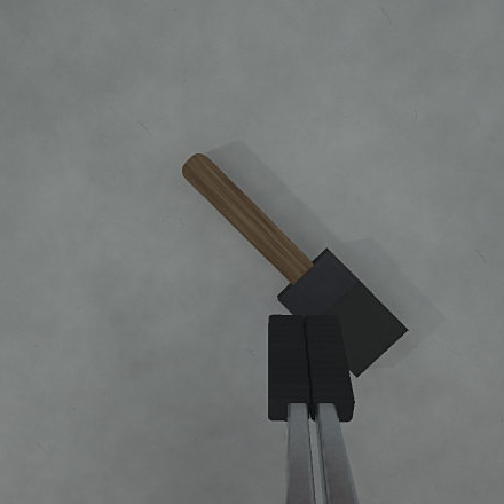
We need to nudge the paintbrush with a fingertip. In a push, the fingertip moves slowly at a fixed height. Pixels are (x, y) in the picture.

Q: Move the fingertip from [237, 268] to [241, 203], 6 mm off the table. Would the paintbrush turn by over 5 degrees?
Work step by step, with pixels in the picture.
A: In the picture, it goes mostly up.
The center of mass is at [305, 275].
The push's line passes left of the center of mass.
Pushing up, left of the center of mass, turns it clockwise.
Answer: Yes
